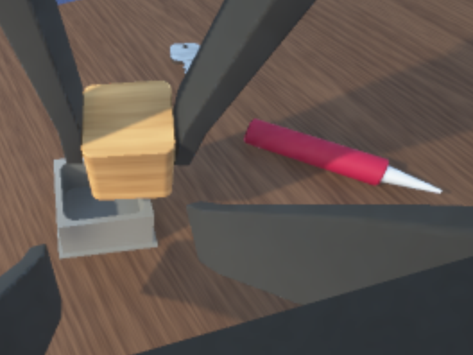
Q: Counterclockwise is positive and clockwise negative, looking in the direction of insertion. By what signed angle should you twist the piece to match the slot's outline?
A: +8°
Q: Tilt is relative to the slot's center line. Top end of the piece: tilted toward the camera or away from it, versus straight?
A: Toward
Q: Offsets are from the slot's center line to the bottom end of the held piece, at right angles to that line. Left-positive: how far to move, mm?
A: 14.0 mm
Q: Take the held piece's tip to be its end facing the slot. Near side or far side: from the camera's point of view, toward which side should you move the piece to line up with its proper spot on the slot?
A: Far side
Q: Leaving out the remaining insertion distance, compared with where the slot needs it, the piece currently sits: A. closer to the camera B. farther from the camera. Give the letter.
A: A
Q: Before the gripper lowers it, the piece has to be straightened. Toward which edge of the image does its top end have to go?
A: Right
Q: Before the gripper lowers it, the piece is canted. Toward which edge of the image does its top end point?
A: Left
